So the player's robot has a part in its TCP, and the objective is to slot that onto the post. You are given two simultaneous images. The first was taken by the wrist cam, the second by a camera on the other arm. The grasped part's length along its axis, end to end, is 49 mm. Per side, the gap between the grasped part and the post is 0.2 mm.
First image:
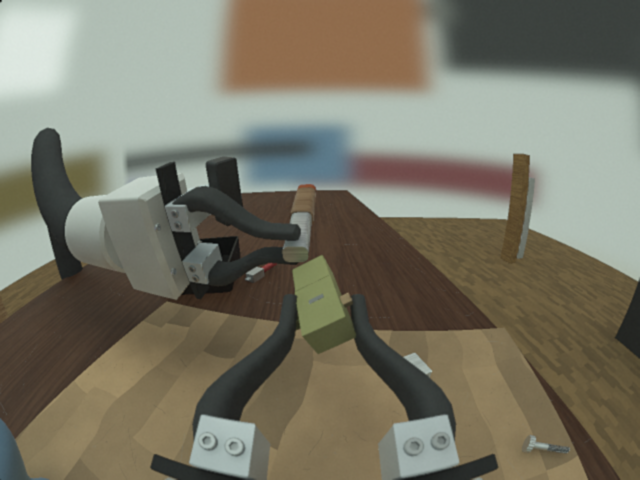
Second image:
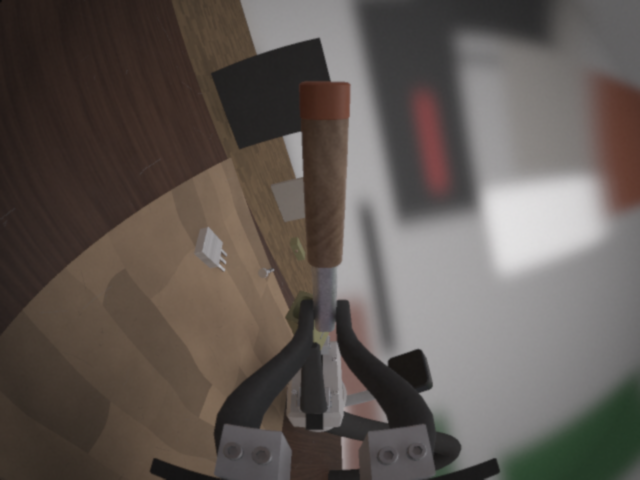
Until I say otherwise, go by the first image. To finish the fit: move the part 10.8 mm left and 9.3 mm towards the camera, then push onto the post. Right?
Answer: Not yet. Swing the part's tail end 10° left and 6° away from the camera, pivoting on its leading end. Roll it 24° clockwise, as seen from its tail end. Then make that move, and push it straight on.
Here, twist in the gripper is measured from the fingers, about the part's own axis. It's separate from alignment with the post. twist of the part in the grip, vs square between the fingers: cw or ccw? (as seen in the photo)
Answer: ccw
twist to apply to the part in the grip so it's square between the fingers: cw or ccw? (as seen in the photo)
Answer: cw
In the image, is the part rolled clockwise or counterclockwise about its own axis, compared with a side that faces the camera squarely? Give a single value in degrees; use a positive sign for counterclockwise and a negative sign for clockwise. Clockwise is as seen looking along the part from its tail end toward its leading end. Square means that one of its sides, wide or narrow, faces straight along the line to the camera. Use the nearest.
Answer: 14
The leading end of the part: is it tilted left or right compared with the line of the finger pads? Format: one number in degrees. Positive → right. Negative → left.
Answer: -11
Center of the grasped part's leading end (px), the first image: (312,272)
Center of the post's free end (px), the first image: (295,254)
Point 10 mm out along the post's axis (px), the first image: (293,265)
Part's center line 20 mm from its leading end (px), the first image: (318,293)
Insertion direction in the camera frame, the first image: [0.00, -0.51, 0.86]
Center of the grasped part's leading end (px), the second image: (304,308)
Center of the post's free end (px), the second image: (324,320)
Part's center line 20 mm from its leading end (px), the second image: (309,322)
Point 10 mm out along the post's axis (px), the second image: (324,330)
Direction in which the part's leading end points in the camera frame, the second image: [-0.08, -0.67, -0.74]
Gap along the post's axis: 2.0 mm
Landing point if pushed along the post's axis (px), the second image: (304,305)
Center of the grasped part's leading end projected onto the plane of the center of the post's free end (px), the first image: (313,269)
